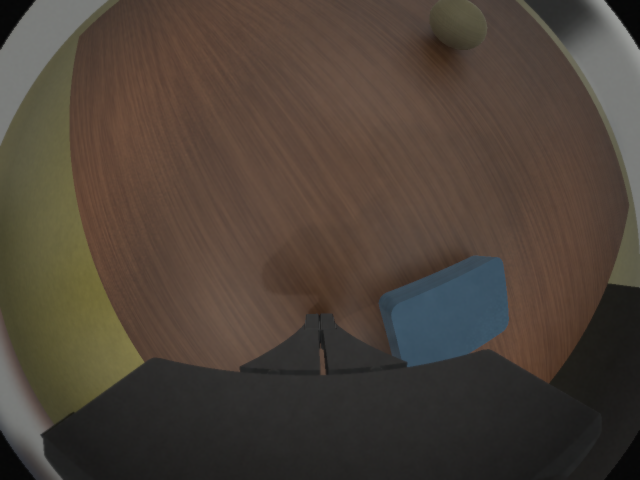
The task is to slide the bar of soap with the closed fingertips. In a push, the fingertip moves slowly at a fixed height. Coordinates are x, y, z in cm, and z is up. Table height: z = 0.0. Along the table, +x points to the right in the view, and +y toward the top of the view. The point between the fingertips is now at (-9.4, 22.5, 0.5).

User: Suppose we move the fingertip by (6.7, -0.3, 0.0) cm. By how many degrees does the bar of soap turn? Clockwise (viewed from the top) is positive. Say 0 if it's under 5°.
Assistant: 0
